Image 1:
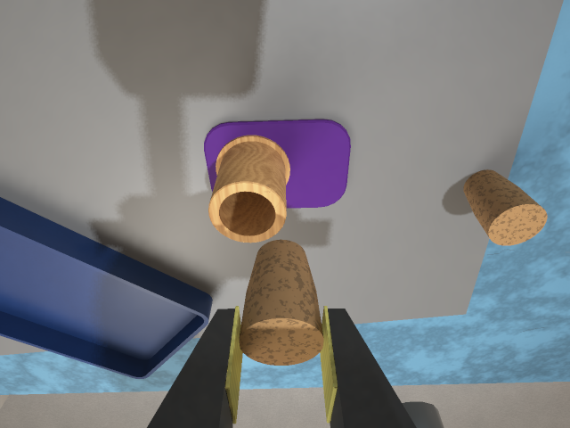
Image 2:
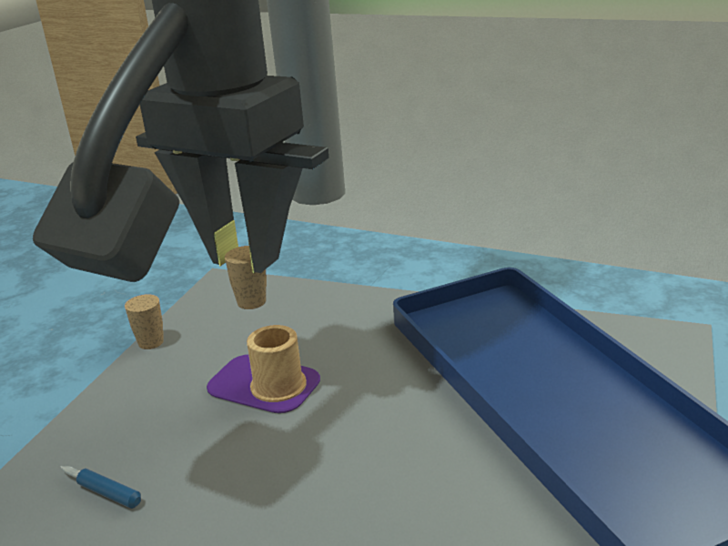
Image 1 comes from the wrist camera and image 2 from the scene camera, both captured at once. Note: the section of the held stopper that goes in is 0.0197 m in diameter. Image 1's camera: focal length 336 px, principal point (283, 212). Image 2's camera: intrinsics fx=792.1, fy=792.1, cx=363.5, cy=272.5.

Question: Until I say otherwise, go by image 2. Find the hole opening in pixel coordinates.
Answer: (271, 337)

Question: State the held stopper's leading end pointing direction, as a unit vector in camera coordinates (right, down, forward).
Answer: [0.07, 0.88, 0.47]

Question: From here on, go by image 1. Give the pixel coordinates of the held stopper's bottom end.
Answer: (281, 257)

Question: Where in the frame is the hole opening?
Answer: (247, 214)

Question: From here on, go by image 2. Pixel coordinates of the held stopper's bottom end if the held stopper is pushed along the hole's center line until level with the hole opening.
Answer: (256, 331)

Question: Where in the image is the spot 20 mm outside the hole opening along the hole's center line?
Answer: (267, 306)

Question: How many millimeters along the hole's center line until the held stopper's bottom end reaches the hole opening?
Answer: 18.8 mm

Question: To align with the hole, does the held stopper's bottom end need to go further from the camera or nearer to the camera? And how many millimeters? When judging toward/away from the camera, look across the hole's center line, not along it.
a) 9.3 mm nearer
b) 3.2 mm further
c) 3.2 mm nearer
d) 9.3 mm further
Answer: a

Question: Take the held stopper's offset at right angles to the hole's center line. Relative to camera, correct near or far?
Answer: Near

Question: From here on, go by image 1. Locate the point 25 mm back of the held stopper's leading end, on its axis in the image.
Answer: (281, 328)

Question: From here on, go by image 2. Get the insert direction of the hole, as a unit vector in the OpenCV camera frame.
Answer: [0.07, 0.88, 0.47]

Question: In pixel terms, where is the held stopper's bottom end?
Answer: (251, 302)

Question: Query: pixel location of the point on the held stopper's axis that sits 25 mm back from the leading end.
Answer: (245, 261)

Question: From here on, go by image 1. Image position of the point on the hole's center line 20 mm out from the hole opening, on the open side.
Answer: (242, 255)

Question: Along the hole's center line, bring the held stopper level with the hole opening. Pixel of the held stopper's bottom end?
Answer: (281, 220)

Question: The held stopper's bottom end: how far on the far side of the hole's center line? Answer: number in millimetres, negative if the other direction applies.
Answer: +1.5

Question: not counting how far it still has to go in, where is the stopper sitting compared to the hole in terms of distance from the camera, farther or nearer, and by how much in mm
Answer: farther, 1.5 mm
